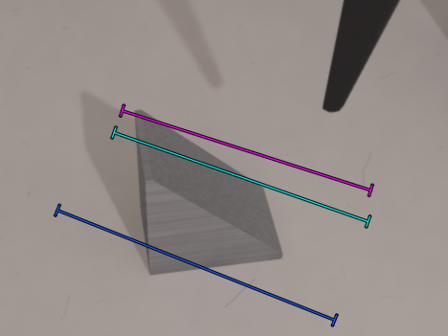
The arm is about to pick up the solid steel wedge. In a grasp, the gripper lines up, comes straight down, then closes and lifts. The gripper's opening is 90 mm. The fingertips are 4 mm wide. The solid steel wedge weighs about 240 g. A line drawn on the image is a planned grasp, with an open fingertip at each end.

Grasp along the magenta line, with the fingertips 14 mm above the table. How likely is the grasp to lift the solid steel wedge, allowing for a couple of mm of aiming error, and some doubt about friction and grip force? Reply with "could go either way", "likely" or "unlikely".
unlikely
